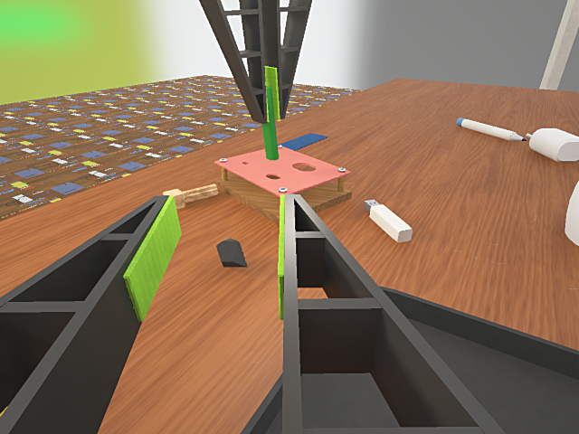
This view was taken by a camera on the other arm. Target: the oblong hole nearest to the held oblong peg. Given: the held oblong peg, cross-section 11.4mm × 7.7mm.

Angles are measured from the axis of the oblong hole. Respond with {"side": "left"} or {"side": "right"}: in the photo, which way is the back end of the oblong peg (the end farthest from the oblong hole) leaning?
{"side": "left"}

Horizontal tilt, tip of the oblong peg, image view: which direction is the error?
Right
